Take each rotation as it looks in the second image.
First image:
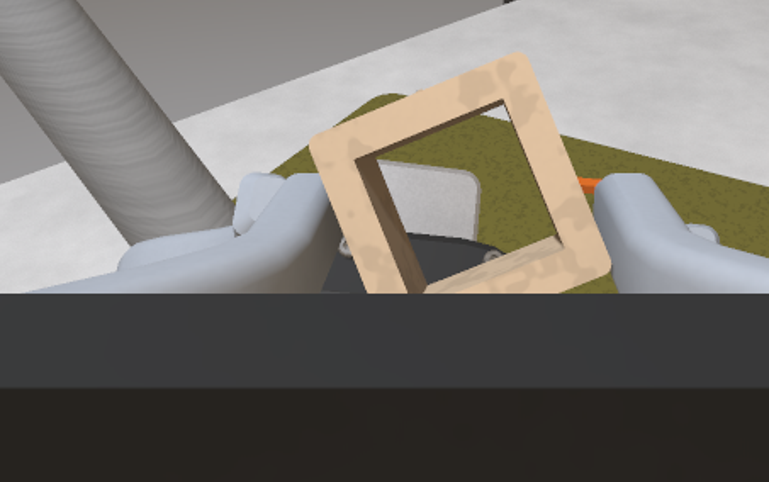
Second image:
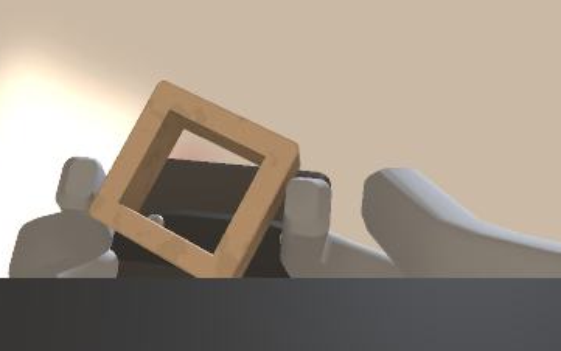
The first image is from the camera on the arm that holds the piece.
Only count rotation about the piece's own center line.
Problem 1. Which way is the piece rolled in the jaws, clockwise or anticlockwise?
Clockwise
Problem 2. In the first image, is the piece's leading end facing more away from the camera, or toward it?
Away
